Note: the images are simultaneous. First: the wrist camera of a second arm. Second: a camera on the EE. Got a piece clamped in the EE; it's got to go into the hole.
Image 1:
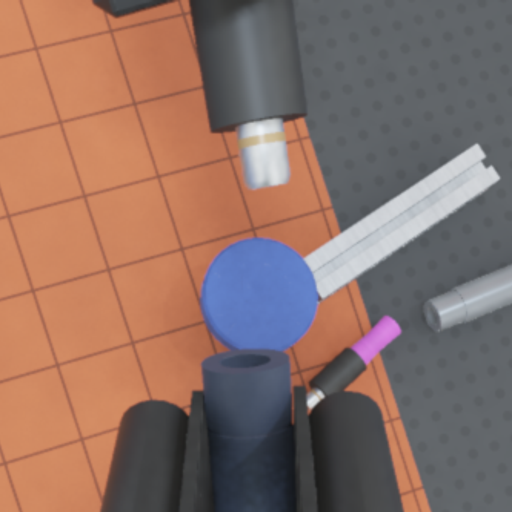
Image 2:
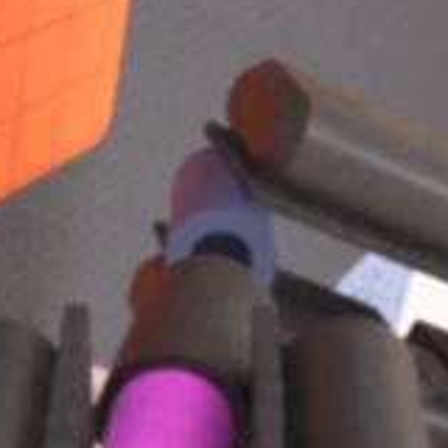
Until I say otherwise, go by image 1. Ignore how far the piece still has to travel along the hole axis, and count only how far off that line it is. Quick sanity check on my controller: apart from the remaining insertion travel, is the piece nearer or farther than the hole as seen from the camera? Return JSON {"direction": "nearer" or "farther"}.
{"direction": "farther"}
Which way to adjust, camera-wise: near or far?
Near.
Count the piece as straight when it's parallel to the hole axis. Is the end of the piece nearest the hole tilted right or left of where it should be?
right
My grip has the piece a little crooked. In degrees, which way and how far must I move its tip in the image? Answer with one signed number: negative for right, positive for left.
5.3°
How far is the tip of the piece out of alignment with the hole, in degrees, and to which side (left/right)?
5.3 degrees, right
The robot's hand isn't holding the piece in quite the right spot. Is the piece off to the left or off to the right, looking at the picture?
It's off to the right.
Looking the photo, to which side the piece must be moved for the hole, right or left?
Left
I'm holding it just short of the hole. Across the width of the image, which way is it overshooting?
To the right.
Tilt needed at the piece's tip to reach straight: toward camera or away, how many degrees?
Away, 5.6°
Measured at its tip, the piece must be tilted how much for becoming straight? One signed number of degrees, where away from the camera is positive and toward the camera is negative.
+5.6°
